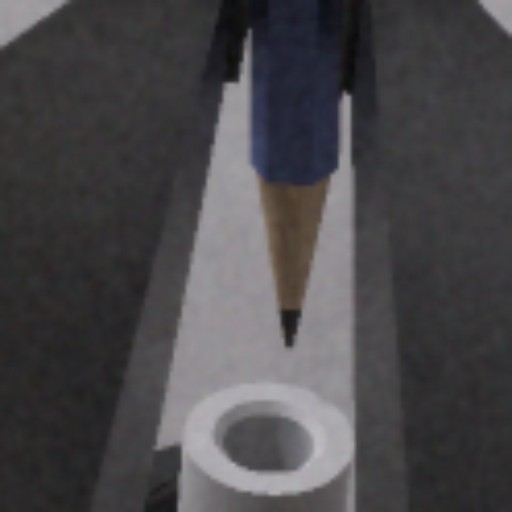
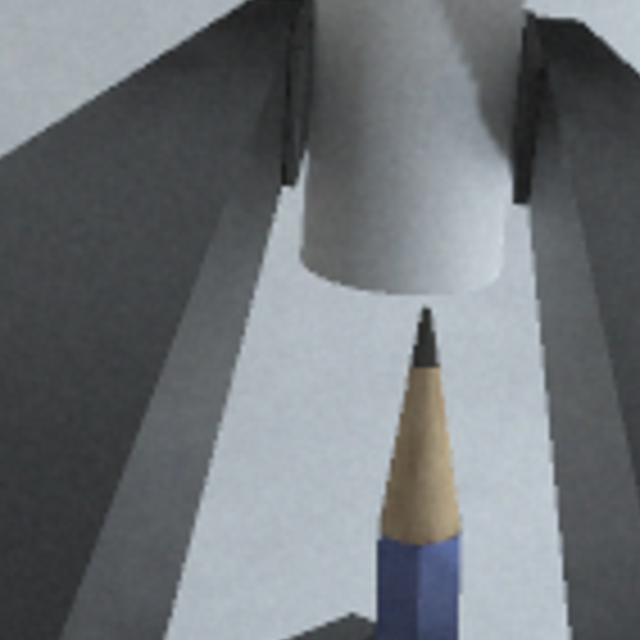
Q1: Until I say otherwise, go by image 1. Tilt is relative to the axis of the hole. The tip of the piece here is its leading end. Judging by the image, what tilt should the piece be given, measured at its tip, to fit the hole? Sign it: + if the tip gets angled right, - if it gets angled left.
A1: -4°
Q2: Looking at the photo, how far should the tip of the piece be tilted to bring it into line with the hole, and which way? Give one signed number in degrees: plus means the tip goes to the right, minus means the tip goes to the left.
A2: -4°
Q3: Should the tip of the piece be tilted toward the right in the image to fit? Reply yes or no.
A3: no
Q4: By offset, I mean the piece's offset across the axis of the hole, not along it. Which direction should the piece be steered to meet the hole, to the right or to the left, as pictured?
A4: It should be steered to the left.
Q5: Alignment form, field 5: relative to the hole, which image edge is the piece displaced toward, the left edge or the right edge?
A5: Right edge
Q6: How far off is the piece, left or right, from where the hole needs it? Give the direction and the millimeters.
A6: 1.1 mm right
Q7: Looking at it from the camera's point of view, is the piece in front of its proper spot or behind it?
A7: behind
